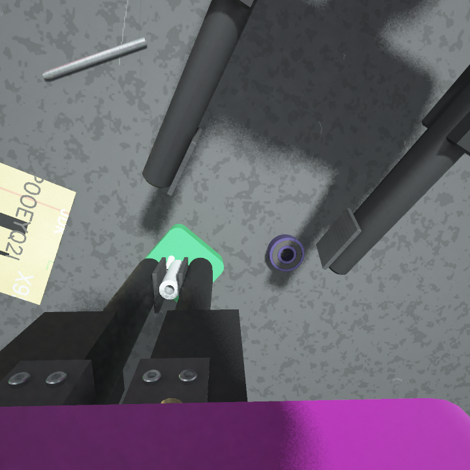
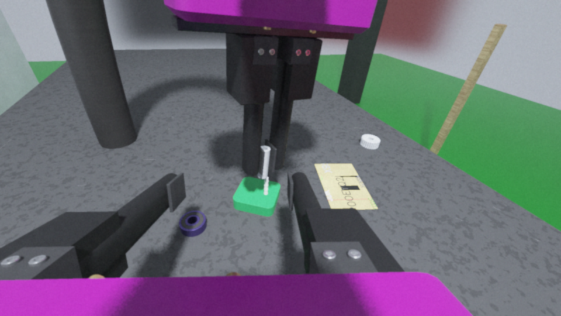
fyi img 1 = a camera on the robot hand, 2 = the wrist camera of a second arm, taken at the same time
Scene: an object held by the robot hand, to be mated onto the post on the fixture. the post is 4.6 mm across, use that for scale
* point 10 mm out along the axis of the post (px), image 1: (165,276)

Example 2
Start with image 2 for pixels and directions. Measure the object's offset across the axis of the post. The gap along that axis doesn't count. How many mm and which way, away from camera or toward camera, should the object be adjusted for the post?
7 mm away from the camera.
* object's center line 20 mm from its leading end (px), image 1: (173,280)
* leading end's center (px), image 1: (178,267)
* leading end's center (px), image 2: (262,176)
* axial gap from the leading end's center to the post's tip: 8 mm
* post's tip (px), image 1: (167,270)
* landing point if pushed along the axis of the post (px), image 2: (262,181)
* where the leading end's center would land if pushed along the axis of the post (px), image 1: (179,263)

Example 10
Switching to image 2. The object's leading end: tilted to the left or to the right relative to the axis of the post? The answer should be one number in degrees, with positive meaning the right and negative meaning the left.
-2.9
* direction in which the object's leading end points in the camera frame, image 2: [-0.11, 0.82, 0.56]
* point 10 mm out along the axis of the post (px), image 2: (266,170)
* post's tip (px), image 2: (266,177)

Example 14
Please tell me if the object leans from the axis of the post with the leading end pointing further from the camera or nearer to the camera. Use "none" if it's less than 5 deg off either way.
none
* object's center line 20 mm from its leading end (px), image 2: (263,159)
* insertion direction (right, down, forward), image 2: [-0.06, 0.82, 0.58]

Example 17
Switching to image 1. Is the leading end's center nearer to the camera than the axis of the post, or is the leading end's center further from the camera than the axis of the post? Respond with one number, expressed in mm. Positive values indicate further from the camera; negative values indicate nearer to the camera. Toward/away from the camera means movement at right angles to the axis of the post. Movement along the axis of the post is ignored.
-6

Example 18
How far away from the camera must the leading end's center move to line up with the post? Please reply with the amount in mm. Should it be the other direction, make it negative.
+6
